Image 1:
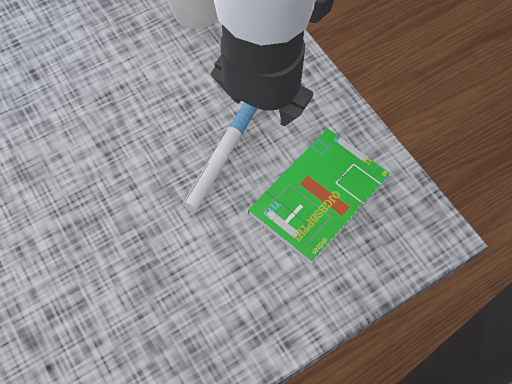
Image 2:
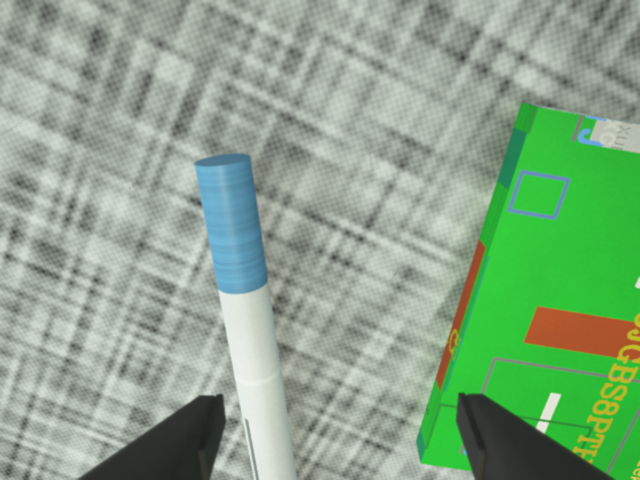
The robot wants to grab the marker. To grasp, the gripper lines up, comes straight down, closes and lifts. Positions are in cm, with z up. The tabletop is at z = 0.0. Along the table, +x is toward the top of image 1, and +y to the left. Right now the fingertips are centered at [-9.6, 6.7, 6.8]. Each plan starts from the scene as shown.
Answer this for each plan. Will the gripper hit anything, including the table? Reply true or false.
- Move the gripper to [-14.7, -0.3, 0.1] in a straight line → true
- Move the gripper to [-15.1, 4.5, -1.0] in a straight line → true
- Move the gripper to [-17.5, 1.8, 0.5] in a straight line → true
